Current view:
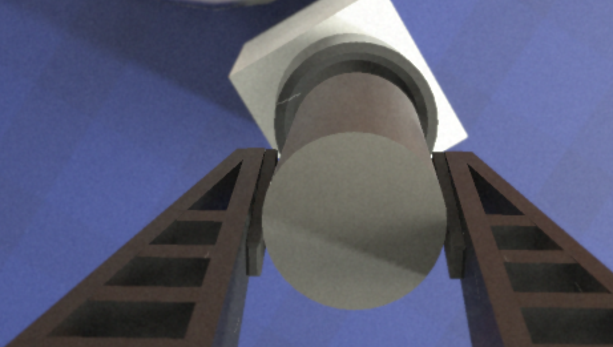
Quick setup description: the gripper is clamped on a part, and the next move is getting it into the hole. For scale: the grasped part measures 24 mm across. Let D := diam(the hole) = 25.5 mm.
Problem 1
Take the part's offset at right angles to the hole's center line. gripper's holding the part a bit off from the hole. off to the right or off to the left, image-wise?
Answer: to the left
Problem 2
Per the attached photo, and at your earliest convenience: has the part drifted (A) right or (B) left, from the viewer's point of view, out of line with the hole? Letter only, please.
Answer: B
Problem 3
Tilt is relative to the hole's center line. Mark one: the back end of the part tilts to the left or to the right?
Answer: left
